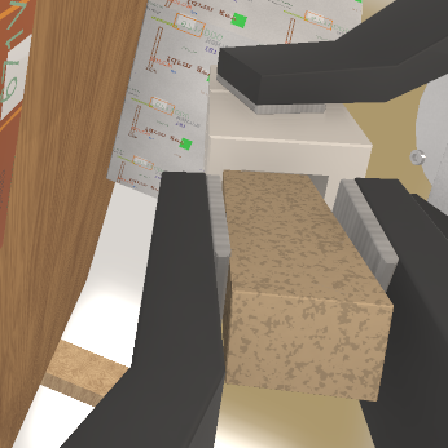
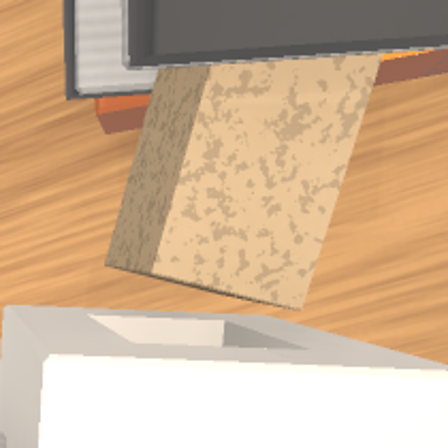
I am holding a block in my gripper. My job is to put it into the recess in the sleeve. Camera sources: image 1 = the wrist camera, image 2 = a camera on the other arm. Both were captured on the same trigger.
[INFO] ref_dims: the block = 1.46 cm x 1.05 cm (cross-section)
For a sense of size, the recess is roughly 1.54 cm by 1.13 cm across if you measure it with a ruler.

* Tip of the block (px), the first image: [262, 199]
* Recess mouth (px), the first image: [280, 199]
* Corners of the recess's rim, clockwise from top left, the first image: [241, 169], [328, 175], [318, 227], [235, 221]
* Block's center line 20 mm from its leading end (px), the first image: [276, 249]
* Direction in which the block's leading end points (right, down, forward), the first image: [0.13, -0.24, 0.96]
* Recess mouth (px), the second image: [184, 330]
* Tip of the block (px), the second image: [190, 285]
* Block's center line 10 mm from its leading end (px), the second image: [229, 154]
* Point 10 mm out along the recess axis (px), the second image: [198, 188]
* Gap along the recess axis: 3 mm
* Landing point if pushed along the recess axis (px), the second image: [187, 324]
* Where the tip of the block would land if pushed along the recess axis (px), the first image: [260, 191]
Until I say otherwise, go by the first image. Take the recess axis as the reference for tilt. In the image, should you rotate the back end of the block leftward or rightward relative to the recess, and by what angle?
Leftward, 3°
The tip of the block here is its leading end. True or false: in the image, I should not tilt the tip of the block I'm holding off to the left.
True
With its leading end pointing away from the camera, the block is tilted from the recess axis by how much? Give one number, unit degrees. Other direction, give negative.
11
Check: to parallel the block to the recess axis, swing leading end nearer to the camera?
Yes
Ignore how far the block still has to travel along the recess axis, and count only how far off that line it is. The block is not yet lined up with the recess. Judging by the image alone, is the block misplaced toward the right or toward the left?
Toward the left
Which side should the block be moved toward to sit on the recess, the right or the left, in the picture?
right
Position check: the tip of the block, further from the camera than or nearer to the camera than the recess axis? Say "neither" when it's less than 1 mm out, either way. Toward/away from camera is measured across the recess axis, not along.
Nearer
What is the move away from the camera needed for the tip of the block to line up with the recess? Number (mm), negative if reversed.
2
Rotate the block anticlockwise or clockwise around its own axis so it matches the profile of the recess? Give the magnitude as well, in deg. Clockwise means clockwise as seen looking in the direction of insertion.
0°
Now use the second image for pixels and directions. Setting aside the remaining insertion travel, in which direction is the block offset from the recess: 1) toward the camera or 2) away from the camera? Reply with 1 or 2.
2
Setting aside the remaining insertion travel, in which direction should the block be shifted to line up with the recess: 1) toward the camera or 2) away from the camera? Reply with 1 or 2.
1
